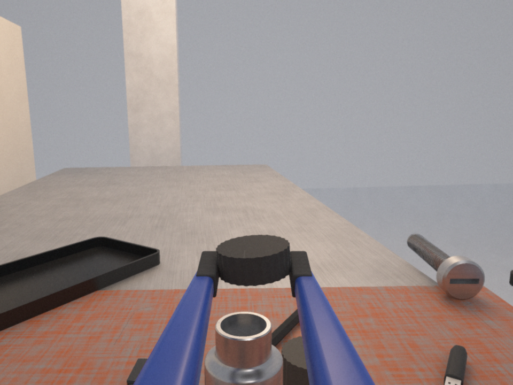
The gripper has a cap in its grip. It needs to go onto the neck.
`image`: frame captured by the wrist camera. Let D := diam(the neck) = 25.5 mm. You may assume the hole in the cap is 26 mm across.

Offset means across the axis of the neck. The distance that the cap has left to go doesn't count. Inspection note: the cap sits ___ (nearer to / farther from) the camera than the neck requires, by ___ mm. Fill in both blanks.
Nearer to, 4.0 mm
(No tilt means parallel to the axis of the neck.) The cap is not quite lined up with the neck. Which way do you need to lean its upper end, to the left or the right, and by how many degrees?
To the right, 4.3°
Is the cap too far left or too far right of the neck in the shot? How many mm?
Right, 5.0 mm
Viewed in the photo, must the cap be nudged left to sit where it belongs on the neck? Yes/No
Yes
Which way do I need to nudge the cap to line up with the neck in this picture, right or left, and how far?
Left, 5.0 mm
